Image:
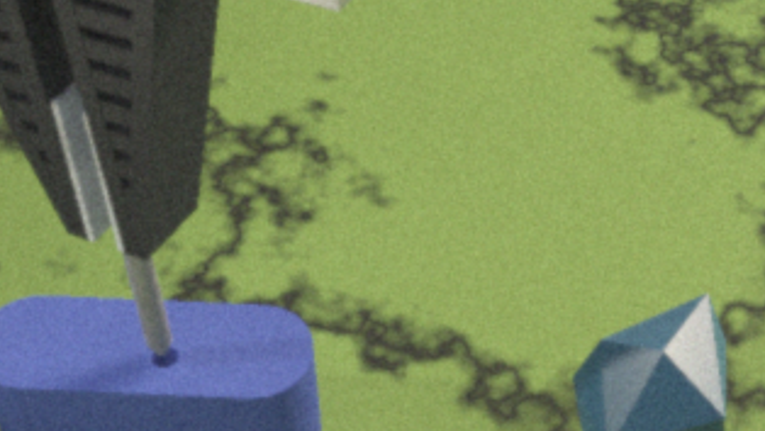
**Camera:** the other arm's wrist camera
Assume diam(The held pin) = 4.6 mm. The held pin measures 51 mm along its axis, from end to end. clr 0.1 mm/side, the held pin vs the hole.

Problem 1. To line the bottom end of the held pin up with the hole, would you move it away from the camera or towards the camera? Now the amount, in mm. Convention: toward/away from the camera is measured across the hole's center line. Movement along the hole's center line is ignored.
0 mm

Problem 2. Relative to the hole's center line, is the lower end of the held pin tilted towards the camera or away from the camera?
towards

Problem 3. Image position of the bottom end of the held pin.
[161, 351]

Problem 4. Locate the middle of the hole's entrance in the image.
[164, 356]

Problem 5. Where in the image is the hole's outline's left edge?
[150, 359]

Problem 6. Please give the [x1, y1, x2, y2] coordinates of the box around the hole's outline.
[150, 346, 178, 367]

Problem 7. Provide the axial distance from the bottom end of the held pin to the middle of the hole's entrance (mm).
2

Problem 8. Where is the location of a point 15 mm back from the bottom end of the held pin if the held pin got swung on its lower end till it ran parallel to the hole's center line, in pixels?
[149, 294]

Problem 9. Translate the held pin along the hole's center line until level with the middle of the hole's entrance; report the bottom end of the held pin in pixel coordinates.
[163, 358]
